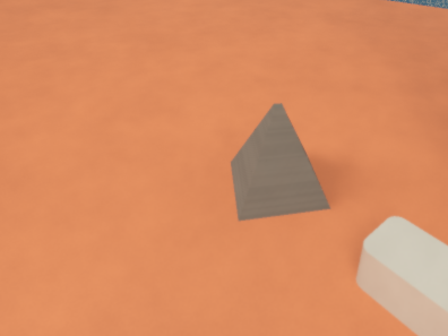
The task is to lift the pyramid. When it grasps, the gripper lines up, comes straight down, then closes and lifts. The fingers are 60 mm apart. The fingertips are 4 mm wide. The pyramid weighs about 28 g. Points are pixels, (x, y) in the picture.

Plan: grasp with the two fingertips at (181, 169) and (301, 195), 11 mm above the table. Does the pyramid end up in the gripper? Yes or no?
No
